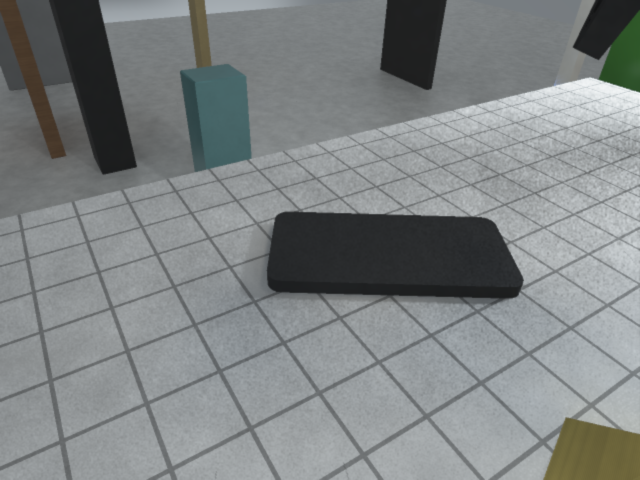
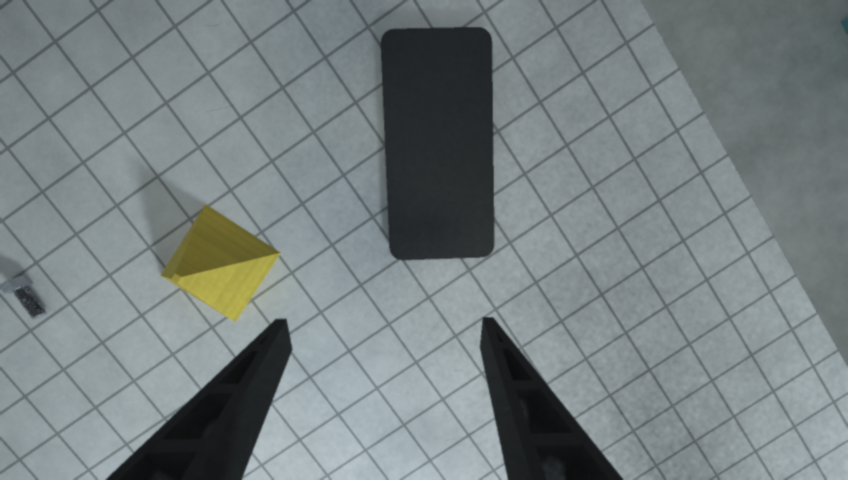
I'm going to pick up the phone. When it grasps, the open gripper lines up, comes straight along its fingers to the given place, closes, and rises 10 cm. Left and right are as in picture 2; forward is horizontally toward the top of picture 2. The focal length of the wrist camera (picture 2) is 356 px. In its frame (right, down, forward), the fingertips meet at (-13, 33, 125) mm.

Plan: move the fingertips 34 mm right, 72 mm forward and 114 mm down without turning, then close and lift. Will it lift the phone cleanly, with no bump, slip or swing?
No
